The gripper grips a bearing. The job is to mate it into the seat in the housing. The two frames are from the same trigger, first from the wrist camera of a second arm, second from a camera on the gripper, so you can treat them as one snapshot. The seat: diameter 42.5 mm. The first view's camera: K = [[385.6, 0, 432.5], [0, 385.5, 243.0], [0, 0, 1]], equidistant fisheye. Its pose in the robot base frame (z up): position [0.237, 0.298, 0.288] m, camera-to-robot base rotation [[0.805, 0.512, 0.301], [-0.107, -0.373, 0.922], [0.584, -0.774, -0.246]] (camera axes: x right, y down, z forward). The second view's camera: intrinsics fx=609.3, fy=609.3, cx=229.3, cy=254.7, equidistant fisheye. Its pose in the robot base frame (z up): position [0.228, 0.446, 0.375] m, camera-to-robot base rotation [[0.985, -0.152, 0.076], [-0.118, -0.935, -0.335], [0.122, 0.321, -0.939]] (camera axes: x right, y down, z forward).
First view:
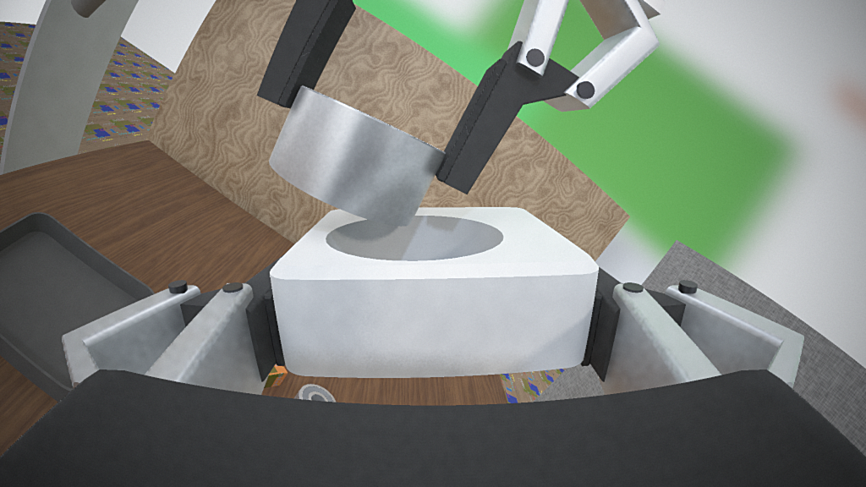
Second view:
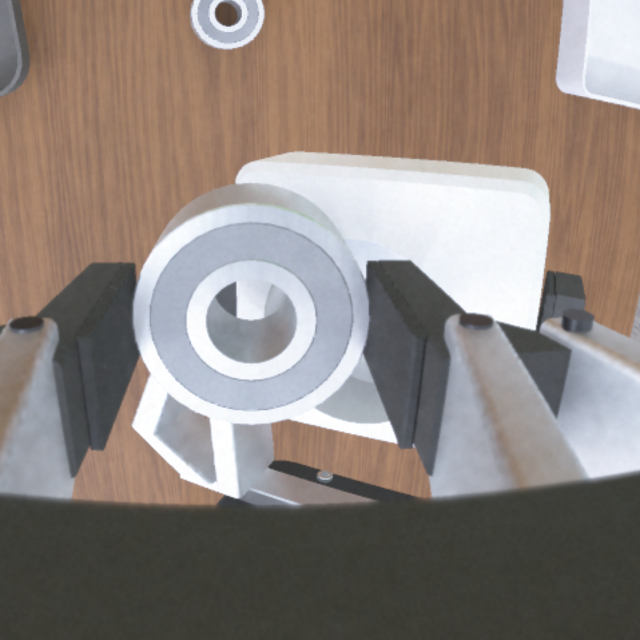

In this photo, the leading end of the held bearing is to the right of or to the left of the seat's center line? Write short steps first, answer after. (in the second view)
Leading end at [251, 283], seat at [353, 336]
Gap along the axis ≈ 9.6 mm
Pushed straight in, it lands at [270, 271]
Its miss has a component of 86.3 px to the left
Scale that way ≈ 4.39 px/mm
Offset = 86.3 / 4.39 = 19.7 mm
So: Left

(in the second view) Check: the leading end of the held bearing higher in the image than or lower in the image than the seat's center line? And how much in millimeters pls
Higher, 11.6 mm

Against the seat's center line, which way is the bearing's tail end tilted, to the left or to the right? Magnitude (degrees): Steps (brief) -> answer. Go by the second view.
Leading end at [251, 283]
20 mm back along its center line: [251, 321]
If it were straight, that would be at [200, 316]
The difference has a component of 46.1 px to the right
At about 5.09 px/mm, that's 46.1 / 5.09 = 9.1 mm
Its tail end leans asin(9.1 / 20) = 27° that way, so its leading end points to the left
So: Right, 27 deg
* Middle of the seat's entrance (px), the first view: [414, 233]
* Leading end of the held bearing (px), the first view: [341, 188]
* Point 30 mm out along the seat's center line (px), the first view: [413, 106]
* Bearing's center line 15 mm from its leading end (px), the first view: [365, 137]
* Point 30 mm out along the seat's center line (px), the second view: [299, 399]
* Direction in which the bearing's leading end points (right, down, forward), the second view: [0.03, -0.28, 0.96]
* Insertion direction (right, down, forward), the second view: [0.48, -0.25, 0.84]
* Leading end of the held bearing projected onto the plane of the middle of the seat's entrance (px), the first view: [343, 223]

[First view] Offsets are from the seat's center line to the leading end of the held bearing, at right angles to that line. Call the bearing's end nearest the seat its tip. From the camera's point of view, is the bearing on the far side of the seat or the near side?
The far side

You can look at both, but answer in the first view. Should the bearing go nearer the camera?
Yes
